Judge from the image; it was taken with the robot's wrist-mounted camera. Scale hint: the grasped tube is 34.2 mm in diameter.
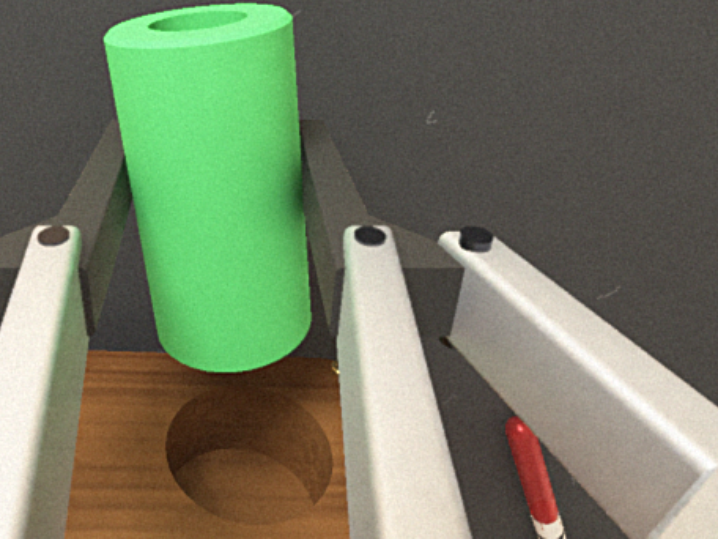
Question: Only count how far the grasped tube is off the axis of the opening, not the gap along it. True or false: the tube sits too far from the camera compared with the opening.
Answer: True
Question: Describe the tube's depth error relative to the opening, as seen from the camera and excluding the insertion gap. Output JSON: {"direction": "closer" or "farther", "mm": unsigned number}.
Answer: {"direction": "farther", "mm": 9.7}
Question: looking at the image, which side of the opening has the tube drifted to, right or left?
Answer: left
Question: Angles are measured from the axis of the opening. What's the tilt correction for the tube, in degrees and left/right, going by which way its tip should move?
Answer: 11° left
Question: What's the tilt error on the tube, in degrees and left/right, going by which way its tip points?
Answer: 11° right
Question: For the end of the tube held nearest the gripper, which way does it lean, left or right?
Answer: left
